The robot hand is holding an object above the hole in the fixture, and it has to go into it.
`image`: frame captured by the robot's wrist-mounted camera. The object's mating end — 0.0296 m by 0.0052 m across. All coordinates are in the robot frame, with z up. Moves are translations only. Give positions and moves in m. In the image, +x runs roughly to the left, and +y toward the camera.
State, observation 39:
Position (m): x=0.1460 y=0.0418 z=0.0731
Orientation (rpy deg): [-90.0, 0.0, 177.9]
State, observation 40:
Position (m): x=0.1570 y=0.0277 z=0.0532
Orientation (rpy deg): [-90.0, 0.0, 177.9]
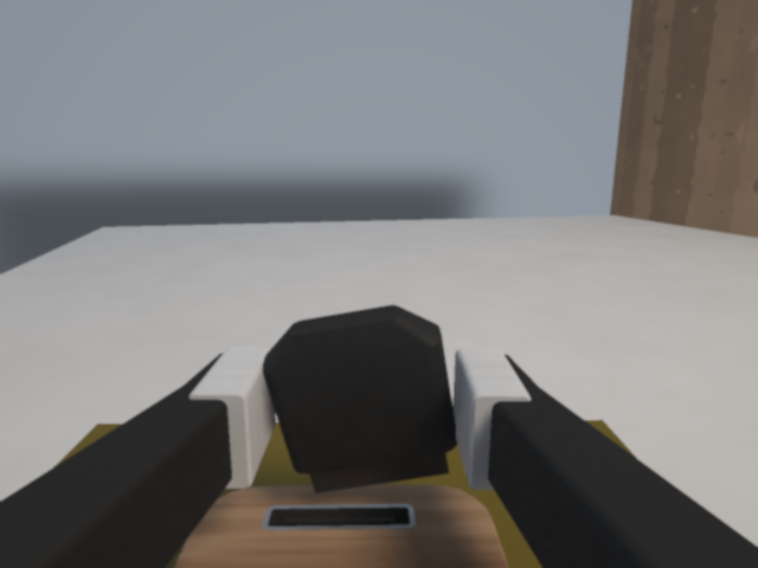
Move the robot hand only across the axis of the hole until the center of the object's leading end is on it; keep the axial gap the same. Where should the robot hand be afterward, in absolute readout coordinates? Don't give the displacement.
x=0.1661 y=0.0314 z=0.0532

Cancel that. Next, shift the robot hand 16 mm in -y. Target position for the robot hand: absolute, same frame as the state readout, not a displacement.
x=0.1570 y=0.0117 z=0.0532

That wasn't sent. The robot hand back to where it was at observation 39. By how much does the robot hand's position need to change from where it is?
x=-0.0110 y=0.0141 z=0.0199
